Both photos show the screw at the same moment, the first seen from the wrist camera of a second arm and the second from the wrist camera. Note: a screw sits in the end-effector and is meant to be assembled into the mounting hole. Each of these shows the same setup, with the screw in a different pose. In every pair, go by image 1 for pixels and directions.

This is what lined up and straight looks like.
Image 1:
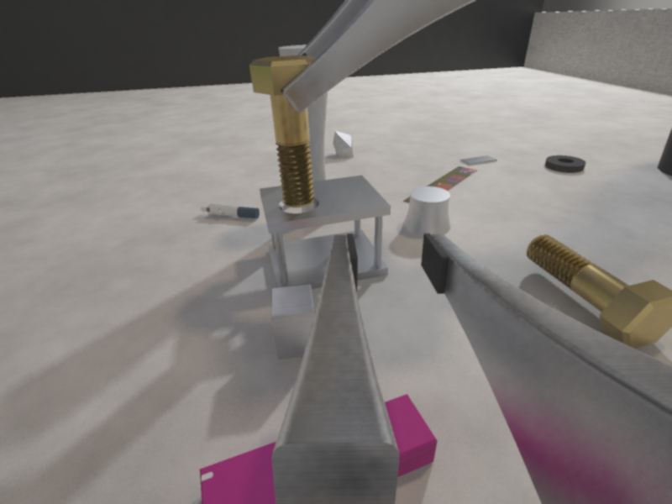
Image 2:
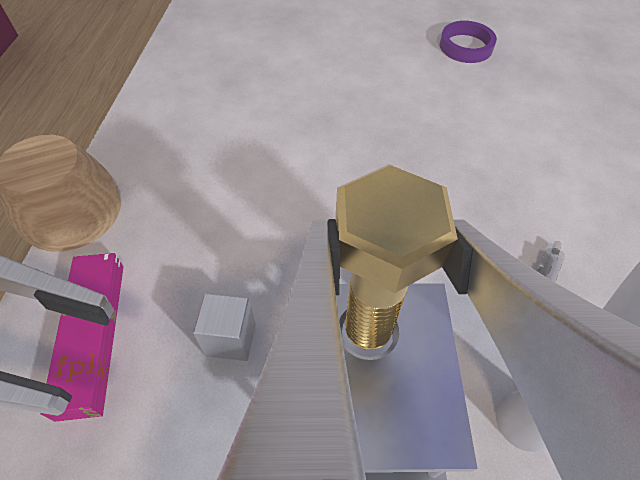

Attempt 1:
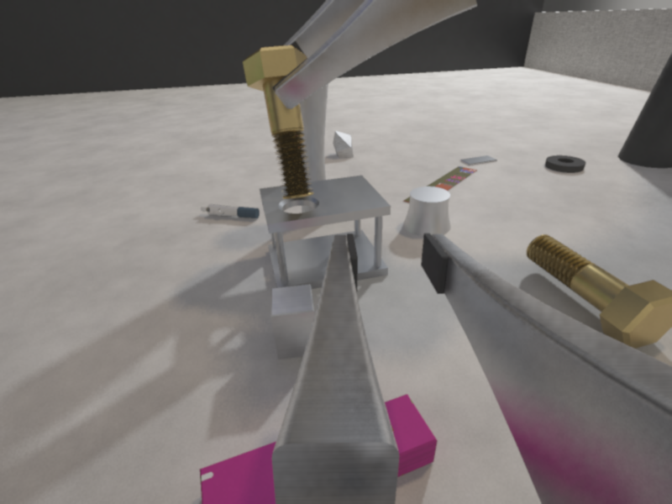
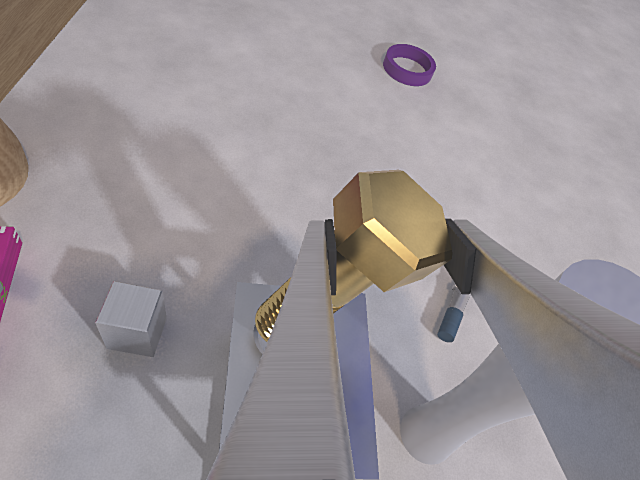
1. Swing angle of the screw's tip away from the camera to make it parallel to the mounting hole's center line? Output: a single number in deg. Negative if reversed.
20
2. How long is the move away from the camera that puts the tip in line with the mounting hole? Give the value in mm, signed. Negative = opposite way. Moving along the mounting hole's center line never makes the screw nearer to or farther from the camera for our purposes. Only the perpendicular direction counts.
4.4
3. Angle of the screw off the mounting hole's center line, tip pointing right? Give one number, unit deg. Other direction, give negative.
4
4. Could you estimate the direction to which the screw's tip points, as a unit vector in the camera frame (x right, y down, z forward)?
[0.15, 0.97, 0.22]

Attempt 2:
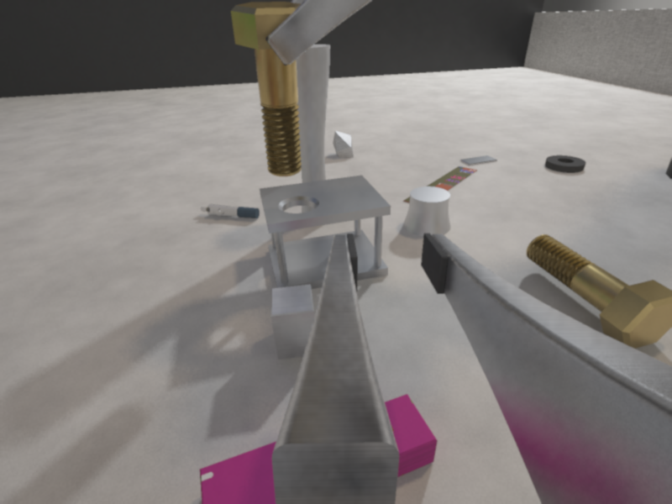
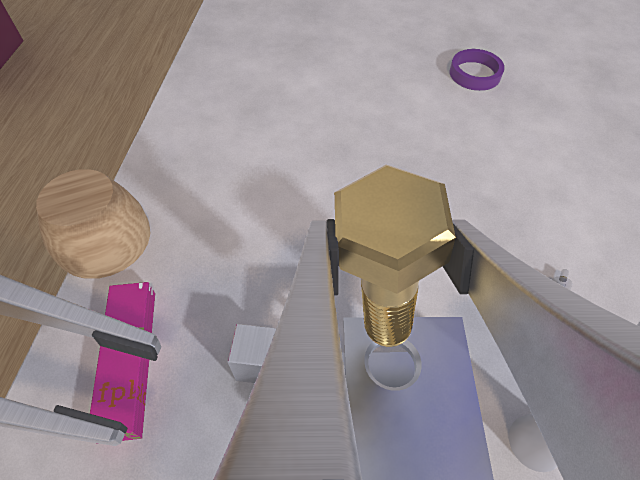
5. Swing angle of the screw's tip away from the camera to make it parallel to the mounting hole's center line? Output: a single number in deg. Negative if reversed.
-7
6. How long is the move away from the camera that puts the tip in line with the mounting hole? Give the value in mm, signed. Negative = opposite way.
5.4
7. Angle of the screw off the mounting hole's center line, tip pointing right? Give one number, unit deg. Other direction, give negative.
-2
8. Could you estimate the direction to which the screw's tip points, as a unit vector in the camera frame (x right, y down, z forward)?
[-0.01, 0.78, 0.62]
